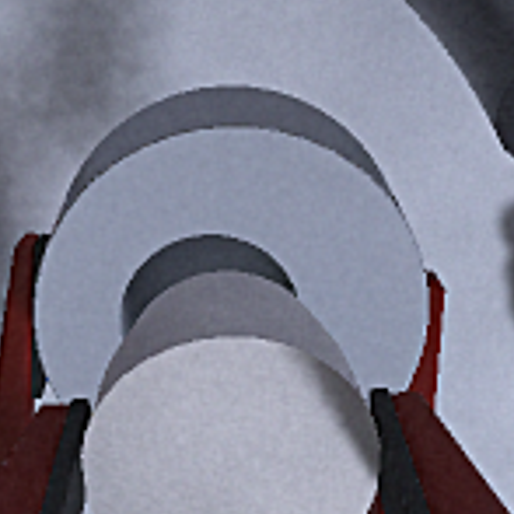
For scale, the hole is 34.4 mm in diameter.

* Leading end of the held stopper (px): [224, 363]
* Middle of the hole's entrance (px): [209, 322]
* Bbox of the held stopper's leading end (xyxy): [127, 271, 323, 446]
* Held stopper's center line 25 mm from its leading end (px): [229, 459]
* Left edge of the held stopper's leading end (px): [127, 366]
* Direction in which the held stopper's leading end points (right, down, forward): [0.03, -0.57, 0.82]
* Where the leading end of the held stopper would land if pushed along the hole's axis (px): [220, 249]
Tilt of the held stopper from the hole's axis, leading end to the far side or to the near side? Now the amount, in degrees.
Near side, 2°
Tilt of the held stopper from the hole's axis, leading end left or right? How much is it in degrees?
0°
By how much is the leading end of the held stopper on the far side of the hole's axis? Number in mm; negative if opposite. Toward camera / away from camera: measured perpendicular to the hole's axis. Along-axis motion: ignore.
-14
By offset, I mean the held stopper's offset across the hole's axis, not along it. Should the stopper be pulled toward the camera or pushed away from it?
pushed
